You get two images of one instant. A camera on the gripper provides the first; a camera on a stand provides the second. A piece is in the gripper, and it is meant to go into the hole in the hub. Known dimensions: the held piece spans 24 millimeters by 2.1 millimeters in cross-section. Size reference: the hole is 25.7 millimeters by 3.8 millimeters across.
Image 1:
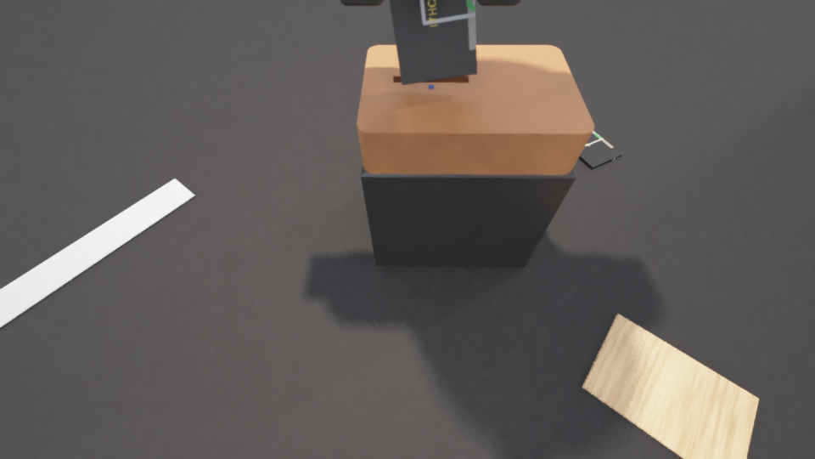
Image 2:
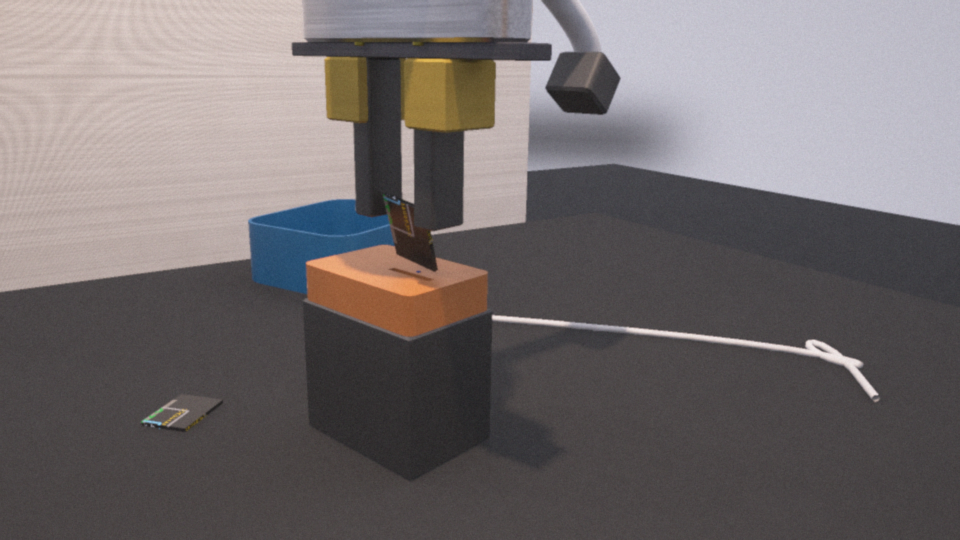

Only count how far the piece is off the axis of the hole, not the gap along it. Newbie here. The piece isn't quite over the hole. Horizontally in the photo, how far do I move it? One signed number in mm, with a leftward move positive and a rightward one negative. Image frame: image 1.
+3 mm
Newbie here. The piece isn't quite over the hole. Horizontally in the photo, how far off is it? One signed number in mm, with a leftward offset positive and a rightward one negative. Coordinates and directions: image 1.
-3 mm
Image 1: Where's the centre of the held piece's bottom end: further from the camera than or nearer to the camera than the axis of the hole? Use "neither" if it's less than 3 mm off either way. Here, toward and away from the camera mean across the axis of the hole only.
Nearer
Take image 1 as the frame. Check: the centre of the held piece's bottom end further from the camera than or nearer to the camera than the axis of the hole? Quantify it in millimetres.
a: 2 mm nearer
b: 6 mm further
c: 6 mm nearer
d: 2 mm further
c
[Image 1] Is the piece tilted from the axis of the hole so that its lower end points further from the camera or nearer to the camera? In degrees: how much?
20.7° nearer
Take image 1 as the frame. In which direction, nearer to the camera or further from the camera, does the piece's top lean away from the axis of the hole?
Further
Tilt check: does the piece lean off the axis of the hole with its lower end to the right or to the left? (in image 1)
Right
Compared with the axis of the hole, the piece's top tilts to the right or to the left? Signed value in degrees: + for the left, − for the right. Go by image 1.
9.8
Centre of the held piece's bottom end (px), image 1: (439, 79)
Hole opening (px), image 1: (430, 79)
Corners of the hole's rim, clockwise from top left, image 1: (393, 76), (468, 76), (469, 82), (392, 82)
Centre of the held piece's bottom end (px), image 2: (416, 262)
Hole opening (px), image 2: (410, 274)
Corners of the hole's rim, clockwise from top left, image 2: (387, 269), (394, 267), (434, 279), (428, 281)
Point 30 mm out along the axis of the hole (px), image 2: (410, 206)
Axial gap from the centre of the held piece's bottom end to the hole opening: 4 mm
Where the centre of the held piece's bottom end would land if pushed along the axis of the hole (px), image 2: (417, 270)
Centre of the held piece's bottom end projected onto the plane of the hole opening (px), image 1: (438, 89)
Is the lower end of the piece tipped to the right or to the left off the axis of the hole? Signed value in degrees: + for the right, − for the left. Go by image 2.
9.3
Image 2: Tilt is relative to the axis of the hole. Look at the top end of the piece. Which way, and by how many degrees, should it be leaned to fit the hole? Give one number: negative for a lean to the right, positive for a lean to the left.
-9.3°
